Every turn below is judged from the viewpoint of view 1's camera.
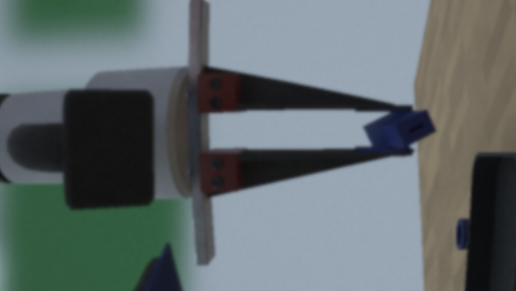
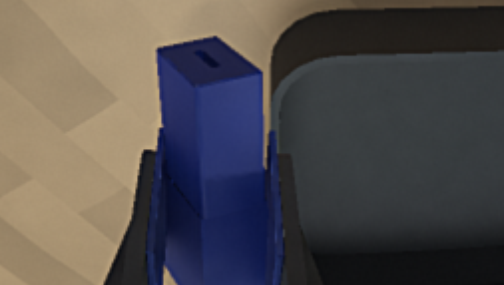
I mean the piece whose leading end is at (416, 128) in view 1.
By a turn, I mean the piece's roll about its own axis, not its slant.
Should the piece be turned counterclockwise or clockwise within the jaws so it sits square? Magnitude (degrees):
25° clockwise
